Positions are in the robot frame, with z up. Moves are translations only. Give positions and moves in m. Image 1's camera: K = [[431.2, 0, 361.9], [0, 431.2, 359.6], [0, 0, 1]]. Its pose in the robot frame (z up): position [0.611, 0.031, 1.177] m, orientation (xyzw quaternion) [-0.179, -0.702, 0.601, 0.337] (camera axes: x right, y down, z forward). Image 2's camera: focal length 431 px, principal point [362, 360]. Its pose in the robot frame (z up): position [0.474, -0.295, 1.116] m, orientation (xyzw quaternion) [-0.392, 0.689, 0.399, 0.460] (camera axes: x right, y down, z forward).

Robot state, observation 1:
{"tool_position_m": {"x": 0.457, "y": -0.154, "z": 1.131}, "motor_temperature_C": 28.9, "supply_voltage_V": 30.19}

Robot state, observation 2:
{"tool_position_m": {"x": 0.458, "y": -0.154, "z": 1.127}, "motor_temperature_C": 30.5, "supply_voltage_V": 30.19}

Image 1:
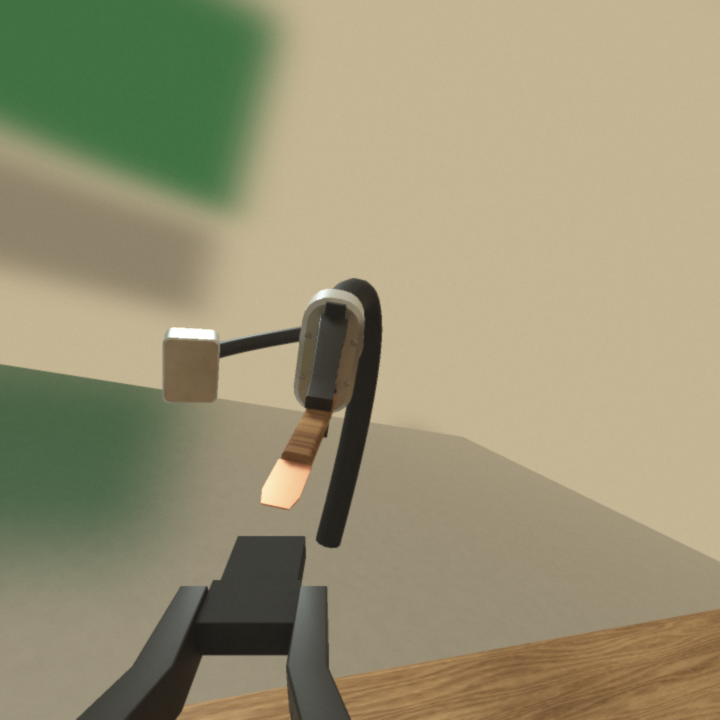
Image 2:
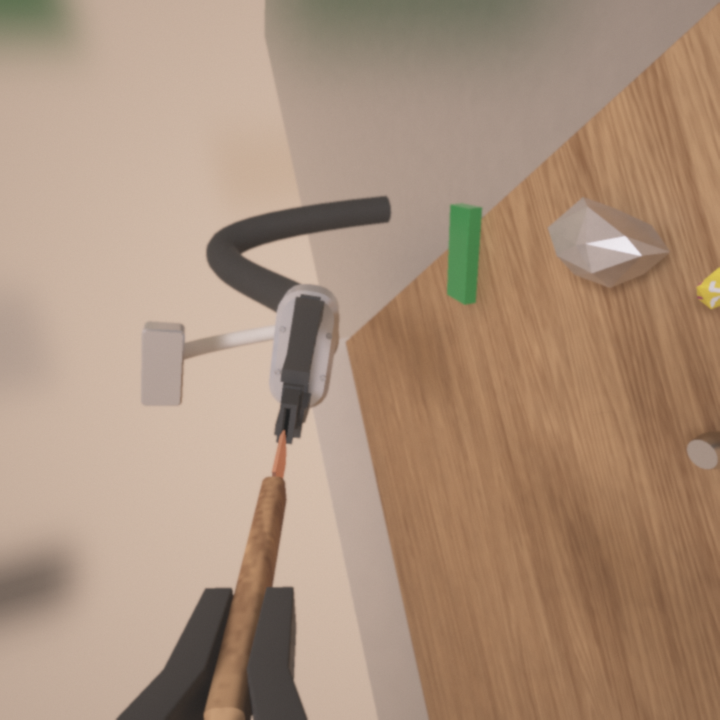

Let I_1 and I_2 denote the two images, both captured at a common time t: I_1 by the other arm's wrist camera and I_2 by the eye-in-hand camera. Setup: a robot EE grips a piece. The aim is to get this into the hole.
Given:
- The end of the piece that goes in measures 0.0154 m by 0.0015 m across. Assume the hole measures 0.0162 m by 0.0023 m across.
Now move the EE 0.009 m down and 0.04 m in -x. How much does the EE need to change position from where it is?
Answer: {"x": -0.040, "y": 0.000, "z": -0.009}

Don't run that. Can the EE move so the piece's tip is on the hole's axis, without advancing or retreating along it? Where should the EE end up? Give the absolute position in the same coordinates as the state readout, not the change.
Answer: {"x": 0.456, "y": -0.152, "z": 1.129}

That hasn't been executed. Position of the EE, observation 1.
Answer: {"x": 0.457, "y": -0.154, "z": 1.131}
